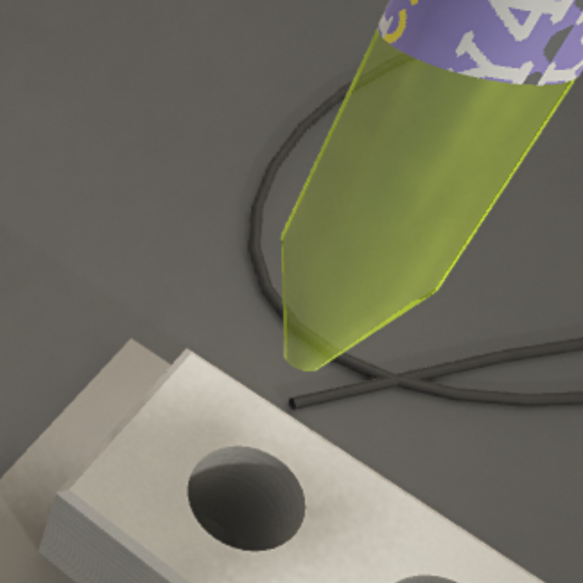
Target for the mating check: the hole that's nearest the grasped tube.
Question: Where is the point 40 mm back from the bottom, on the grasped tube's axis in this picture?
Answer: (491, 18)
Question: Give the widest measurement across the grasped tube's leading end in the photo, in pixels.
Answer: 37 px
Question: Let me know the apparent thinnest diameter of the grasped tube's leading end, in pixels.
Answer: 19 px
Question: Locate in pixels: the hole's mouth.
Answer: (245, 497)
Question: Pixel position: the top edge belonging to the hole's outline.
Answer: (235, 446)
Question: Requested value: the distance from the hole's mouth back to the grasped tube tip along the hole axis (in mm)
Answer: 38.7 mm
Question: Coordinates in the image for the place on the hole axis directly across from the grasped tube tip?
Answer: (346, 384)
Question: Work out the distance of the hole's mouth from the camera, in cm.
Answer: 14.9 cm
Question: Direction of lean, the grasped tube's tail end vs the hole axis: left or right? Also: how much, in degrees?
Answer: Right, 8°
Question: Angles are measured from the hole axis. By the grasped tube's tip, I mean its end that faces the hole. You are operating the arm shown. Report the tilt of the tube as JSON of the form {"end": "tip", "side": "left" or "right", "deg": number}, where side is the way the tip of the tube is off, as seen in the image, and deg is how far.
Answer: {"end": "tip", "side": "left", "deg": 8}
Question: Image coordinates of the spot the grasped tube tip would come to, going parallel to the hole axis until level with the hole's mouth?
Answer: (214, 477)
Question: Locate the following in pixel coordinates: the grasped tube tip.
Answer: (302, 360)
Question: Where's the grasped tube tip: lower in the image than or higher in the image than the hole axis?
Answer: Higher
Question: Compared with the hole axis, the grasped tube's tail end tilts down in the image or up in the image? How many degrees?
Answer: Up, 19°
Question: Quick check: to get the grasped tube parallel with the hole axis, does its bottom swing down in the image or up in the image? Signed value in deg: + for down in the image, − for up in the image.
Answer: -19
